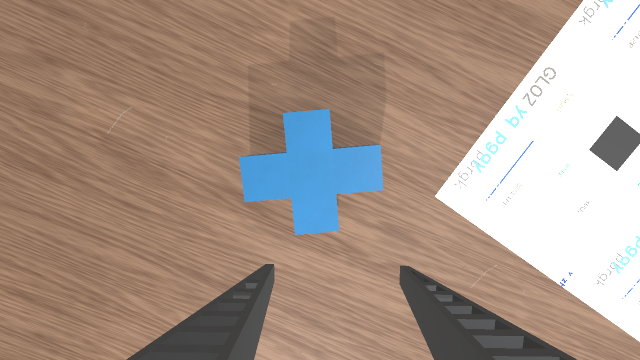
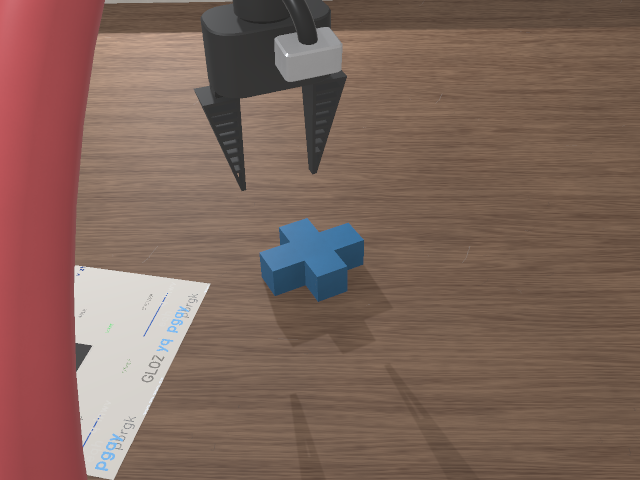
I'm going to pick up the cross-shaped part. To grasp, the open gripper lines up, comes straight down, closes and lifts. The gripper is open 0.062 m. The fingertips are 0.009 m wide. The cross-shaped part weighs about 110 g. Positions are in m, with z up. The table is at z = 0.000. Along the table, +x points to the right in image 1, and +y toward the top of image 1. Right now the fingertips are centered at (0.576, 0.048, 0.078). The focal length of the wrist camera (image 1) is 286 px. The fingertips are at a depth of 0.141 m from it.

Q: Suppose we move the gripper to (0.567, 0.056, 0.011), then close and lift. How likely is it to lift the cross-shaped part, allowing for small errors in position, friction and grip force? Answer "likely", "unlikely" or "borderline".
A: likely

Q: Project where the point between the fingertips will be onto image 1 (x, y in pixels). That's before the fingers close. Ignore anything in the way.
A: (318, 220)
